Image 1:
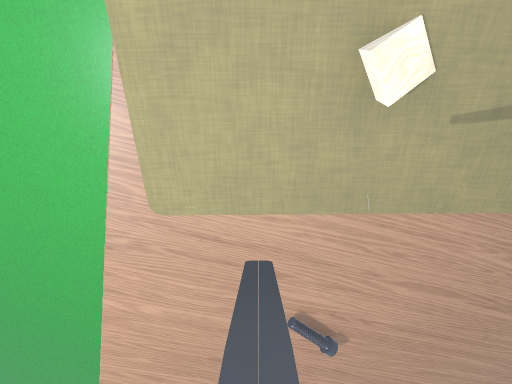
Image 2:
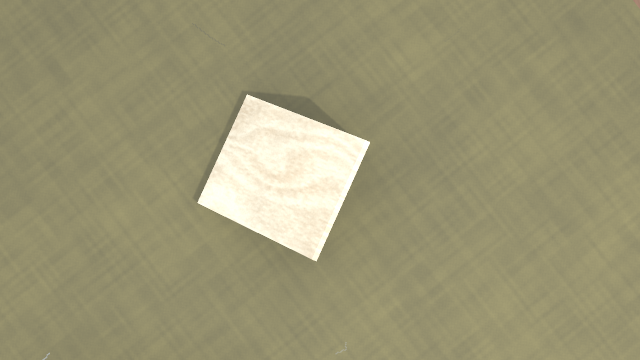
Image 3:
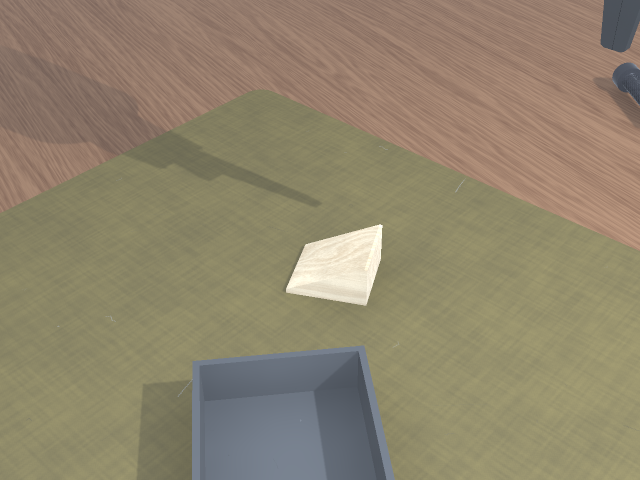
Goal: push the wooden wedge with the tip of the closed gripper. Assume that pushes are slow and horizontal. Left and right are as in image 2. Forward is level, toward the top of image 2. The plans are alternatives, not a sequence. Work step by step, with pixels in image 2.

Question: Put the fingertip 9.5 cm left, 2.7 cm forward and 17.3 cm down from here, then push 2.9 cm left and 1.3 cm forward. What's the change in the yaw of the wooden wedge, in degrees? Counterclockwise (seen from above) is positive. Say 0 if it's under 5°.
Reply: Center of mass: (297, 182)
Path: (396, 227) to (327, 196)
The line of the push goes through the center of mass.
That leaves almost no lever to turn it.
Answer: 0

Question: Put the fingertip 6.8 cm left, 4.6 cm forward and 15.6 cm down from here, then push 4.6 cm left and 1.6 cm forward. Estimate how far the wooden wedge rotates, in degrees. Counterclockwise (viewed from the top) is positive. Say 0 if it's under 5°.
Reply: Center of mass: (297, 182)
Path: (468, 180) to (351, 140)
Looking along the push, its line passes 2.2 cm right of the center of mass.
Pushing on the right turns it counterclockwise.
Answer: 16

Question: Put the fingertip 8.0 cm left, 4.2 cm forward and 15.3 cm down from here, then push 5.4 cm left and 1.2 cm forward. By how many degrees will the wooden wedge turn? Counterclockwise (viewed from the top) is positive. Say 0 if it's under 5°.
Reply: Center of mass: (297, 182)
Path: (440, 191) to (302, 161)
Looking along the push, its line passes 0.8 cm right of the center of mass.
Pushing on the right turns it counterclockwise.
Answer: 32

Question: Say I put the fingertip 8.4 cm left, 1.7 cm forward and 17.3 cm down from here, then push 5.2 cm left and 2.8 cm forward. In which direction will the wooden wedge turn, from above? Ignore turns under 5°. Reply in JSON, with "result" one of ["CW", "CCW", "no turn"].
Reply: Center of mass: (297, 182)
Path: (423, 251) to (299, 183)
The line of the push goes through the center of mass.
That leaves almost no lever to turn it.
Answer: {"result": "no turn"}
